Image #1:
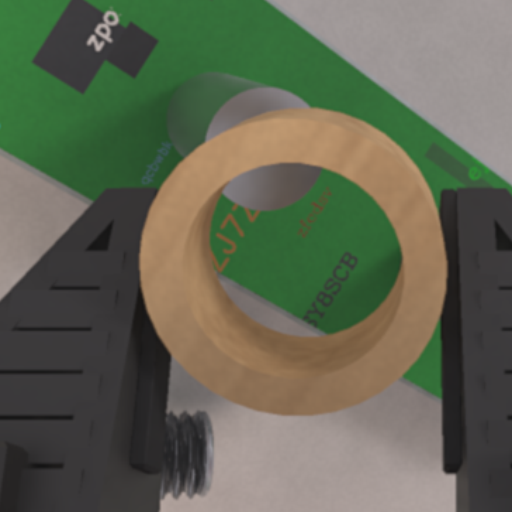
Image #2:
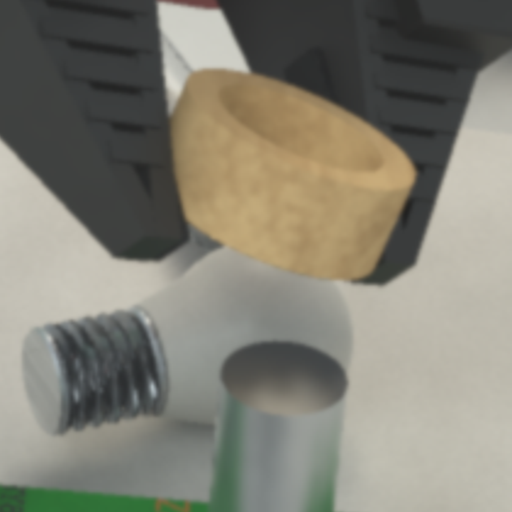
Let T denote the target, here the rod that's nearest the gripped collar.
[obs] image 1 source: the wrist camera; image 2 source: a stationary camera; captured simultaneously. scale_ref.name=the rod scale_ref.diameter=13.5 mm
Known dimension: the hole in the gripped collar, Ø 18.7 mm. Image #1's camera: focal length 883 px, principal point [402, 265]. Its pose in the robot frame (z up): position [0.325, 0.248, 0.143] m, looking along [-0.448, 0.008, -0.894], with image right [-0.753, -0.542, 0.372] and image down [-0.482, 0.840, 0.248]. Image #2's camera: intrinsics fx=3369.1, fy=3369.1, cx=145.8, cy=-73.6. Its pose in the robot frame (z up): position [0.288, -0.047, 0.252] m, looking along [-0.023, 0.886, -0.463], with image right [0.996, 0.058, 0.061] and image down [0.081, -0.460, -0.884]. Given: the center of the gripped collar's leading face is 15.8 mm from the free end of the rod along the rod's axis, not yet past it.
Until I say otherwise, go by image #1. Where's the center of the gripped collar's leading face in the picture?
[306, 244]

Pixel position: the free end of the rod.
[266, 150]

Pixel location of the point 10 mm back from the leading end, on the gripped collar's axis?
[294, 271]

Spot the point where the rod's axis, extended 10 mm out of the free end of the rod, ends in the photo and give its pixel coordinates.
[290, 163]

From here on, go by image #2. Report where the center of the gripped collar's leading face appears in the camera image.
[260, 218]

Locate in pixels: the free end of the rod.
[284, 377]

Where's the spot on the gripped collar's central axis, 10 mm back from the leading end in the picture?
[297, 134]

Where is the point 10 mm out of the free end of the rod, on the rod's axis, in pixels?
[292, 298]

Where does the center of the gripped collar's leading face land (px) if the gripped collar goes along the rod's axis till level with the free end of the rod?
[249, 343]

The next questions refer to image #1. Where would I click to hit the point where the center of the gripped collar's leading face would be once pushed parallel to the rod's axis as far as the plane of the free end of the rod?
[267, 211]

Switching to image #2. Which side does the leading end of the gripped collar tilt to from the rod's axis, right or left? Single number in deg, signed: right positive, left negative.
-18

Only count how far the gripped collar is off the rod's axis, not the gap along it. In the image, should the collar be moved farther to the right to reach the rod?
Yes

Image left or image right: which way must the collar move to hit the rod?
Image right

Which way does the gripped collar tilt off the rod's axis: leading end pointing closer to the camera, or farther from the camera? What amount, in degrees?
13° closer

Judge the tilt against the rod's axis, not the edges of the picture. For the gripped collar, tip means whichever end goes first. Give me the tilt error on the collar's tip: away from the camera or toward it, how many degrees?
Toward the camera, 13°

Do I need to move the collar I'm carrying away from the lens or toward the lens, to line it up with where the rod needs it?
I need to move it toward the lens.

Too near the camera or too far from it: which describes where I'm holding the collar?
Too far from it.
